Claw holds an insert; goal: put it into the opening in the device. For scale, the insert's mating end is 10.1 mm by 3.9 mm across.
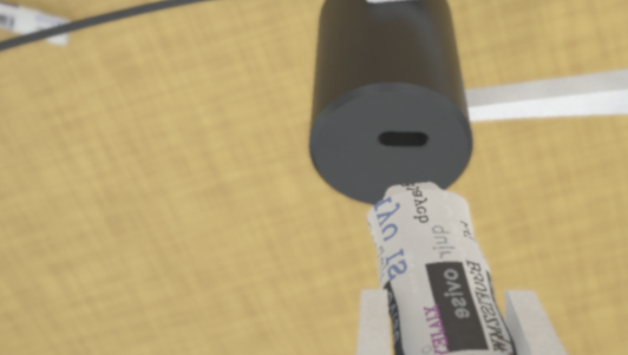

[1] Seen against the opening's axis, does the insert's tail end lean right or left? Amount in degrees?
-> 8 deg right
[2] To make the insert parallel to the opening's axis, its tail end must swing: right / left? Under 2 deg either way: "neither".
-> Left
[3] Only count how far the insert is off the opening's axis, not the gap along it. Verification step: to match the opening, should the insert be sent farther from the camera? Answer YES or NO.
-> YES
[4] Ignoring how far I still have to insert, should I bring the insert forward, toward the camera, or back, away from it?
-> I should bring it back.
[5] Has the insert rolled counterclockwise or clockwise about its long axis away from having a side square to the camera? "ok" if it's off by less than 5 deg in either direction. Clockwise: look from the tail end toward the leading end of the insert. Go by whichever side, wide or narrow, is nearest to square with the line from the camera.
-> Clockwise
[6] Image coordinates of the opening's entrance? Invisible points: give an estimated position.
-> (403, 140)
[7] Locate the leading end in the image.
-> (411, 191)
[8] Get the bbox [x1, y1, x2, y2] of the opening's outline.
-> [378, 132, 427, 148]
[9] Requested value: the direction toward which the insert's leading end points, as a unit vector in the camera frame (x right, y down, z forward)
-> [-0.09, -0.59, 0.81]
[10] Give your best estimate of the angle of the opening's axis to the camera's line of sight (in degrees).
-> 41
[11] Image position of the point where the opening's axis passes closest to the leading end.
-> (410, 248)
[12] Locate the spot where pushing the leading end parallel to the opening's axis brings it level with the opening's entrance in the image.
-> (404, 86)
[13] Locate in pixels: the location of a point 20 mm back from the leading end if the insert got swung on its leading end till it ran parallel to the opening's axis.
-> (418, 283)
